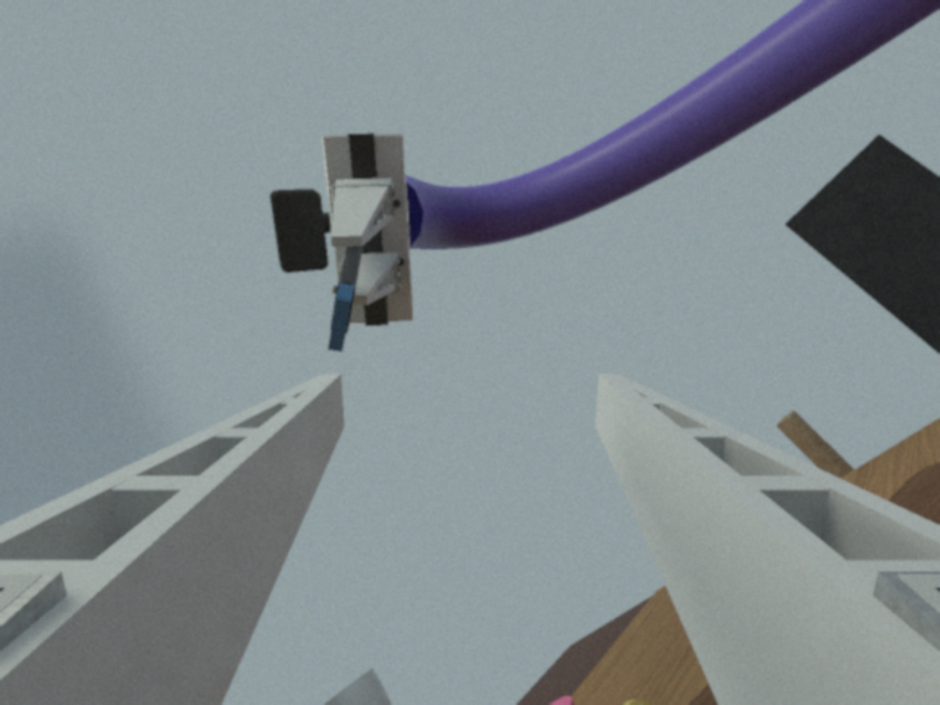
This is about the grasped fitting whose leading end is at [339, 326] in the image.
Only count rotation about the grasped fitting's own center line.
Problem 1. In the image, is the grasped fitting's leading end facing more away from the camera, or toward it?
toward

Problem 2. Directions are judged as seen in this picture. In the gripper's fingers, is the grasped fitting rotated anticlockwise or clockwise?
clockwise
